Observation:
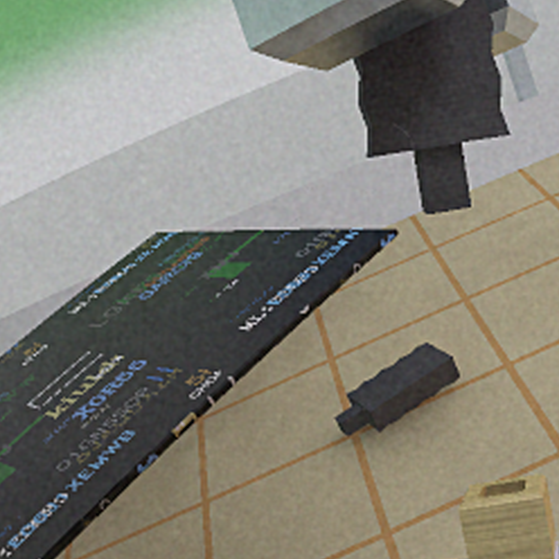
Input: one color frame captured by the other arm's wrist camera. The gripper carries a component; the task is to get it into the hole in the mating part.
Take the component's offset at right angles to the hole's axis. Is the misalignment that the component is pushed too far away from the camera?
No
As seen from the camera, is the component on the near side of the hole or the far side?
near
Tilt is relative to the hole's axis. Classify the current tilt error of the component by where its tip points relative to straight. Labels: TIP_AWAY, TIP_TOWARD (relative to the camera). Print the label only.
TIP_AWAY
